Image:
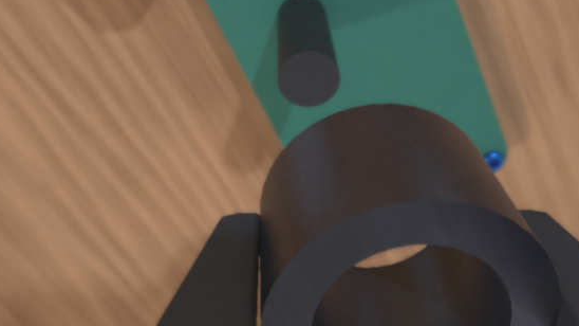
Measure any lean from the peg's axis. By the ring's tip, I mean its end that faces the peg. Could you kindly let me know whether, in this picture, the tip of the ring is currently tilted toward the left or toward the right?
The tip is tilted toward the left.
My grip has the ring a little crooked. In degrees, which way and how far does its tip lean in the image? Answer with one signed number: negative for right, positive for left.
2°
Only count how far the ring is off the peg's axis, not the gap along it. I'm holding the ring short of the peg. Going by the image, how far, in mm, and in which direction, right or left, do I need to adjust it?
7.0 mm, left
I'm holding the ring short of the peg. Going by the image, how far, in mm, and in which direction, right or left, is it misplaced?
7.0 mm, right
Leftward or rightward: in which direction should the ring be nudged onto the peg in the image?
Leftward
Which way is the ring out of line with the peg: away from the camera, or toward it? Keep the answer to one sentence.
It is out of line toward the camera.
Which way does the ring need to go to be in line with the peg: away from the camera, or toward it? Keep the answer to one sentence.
It needs to go away from the camera.
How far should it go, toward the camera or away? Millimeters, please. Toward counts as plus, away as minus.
-2.2 mm
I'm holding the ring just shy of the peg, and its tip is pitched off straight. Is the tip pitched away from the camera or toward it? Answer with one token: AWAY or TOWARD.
AWAY
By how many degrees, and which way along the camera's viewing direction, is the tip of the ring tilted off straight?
2° away from the camera
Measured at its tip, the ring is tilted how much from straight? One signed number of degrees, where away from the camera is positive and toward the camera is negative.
+2°
